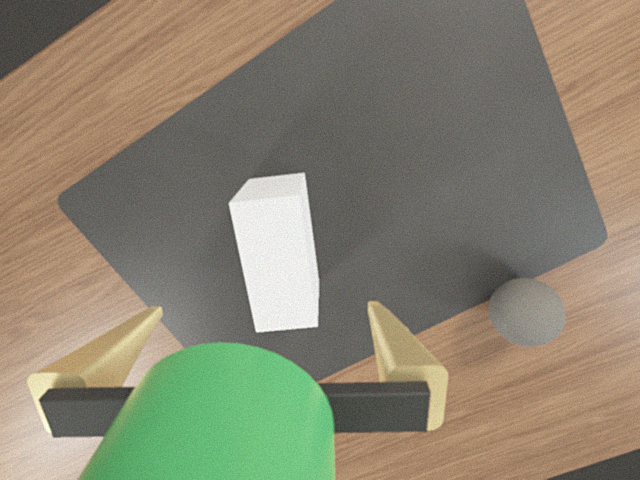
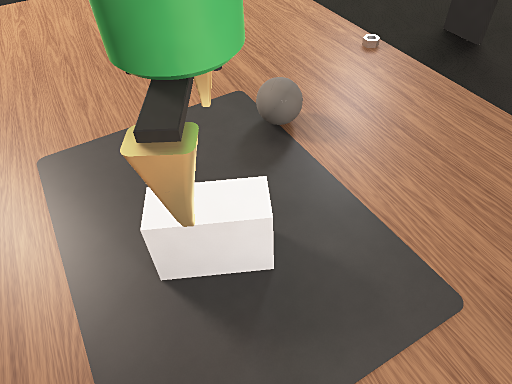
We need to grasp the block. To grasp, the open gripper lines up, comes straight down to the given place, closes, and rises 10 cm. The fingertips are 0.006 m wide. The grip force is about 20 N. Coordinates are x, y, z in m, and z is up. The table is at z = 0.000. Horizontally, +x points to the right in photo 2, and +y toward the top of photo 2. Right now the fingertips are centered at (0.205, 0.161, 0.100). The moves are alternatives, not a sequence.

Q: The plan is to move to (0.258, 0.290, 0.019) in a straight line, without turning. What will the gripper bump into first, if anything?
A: The block

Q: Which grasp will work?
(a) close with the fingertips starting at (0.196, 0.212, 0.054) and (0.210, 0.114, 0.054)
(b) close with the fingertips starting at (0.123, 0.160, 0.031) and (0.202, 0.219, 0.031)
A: (a)

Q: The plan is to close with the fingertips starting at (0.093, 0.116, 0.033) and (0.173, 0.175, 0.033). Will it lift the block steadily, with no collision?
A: No
